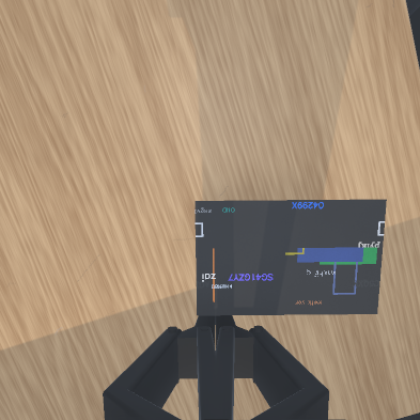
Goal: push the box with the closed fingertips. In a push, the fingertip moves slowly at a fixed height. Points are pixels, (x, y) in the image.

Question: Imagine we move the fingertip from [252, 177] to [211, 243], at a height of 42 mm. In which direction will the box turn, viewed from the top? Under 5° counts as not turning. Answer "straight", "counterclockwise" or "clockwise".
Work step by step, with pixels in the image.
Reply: In the image, it goes mostly down.
The center of mass is at [268, 247].
The push's line passes left of the center of mass.
Pushing down, left of the center of mass, turns it counterclockwise.
Answer: counterclockwise
